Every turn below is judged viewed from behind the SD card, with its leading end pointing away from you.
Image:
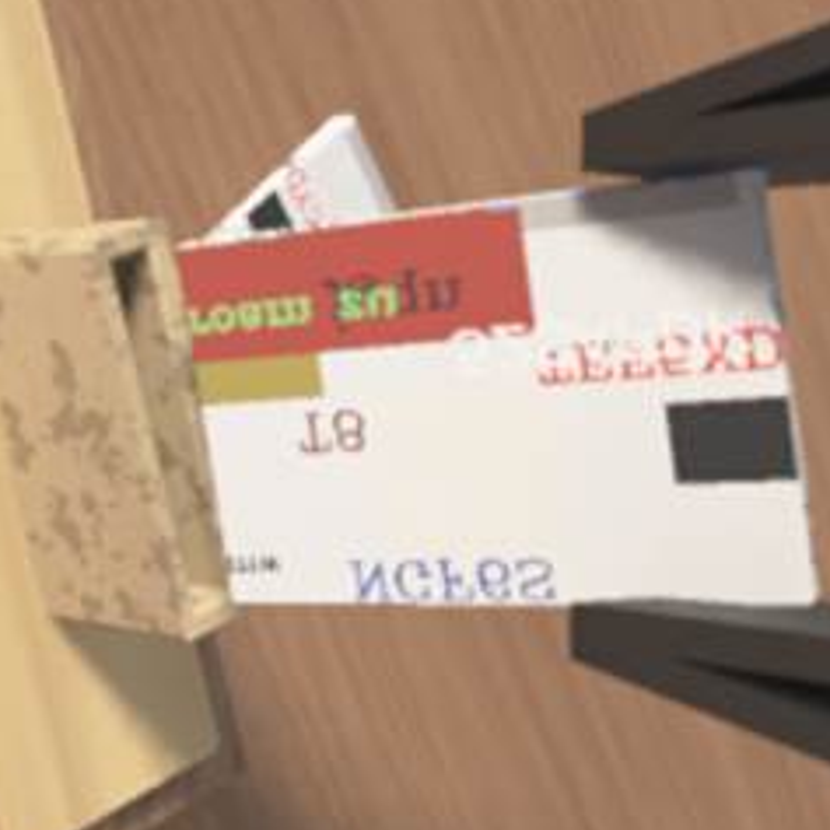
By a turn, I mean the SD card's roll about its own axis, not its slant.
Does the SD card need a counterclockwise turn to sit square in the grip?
no
